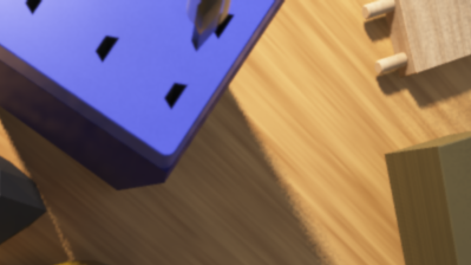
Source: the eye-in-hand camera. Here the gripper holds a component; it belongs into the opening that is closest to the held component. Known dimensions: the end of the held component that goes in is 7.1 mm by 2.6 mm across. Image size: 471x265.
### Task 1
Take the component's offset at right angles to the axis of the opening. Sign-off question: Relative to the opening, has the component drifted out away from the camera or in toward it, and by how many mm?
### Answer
Out away from the camera, 6 mm
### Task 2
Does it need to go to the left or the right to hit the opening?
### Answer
left
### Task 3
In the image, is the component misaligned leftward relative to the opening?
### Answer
No
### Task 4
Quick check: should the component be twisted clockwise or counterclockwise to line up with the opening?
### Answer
counterclockwise
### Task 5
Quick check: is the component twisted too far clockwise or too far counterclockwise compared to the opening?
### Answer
clockwise
